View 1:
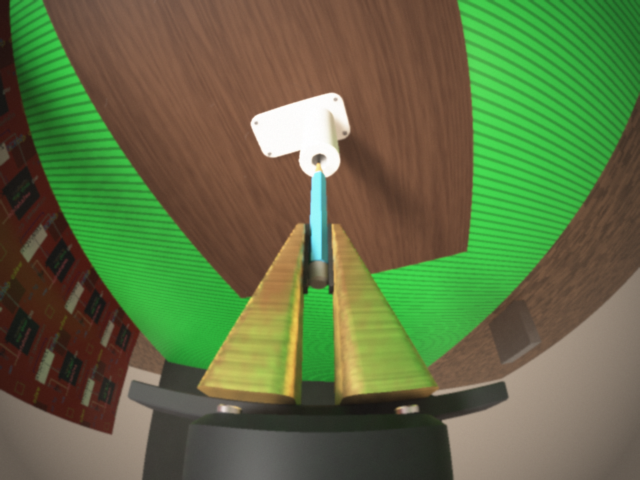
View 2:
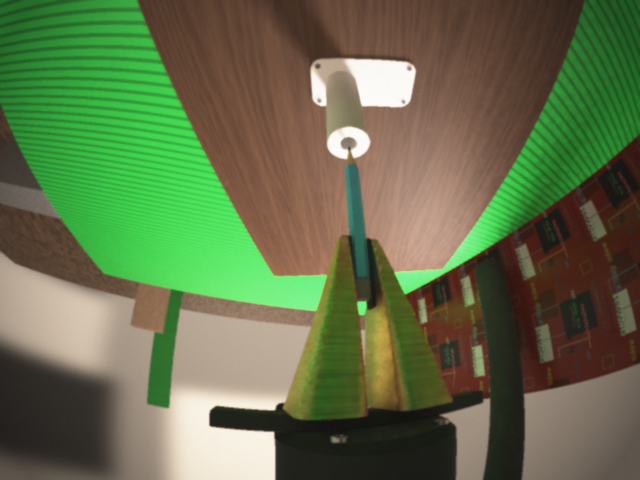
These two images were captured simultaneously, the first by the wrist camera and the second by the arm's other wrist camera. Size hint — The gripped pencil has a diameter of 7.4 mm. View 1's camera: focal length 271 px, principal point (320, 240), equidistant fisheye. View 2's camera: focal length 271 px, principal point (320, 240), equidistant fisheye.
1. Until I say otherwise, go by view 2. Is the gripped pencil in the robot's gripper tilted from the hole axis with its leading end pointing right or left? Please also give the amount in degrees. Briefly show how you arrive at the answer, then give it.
Leading end at (349, 146)
50 mm back along its center line: (356, 219)
If it were straight, that would be at (356, 219)
The difference has a component of 0.0 px left
At about 2.19 px/mm, that's 0.0 / 2.19 = 0.0 mm
Its rear end leans asin(0.0 / 50) = 0° that way
Final answer: 0 deg
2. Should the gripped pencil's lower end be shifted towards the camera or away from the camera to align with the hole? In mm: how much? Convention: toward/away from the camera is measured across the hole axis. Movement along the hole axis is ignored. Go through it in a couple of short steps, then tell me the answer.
View 2: leading end at (349, 146), hole at (348, 143)
View 1: leading end at (318, 161), hole at (319, 161)
Let g be the gap along the axis, d the offset away from view 2's camera, and s the offset to the right in view 2
s ≈ 0.2 mm
In view 2 it looks 1.8 mm out along the axis: 0.65 g + 0.76 d = 1.8
In view 1 it looks 0.1 mm out along the axis: 0.47 g - 0.81 d + 0.34 s = 0.1
Solving: g = 1.7 mm, d = 0.9 mm
Final answer: towards, 0.9 mm
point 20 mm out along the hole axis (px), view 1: (319, 178)
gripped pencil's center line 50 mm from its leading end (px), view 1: (318, 214)
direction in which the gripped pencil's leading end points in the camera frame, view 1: [0.00, -0.70, 0.71]
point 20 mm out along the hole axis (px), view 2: (351, 168)
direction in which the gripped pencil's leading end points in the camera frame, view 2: [0.00, -0.87, 0.50]
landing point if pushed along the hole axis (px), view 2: (348, 144)
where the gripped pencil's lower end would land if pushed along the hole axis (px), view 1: (318, 160)
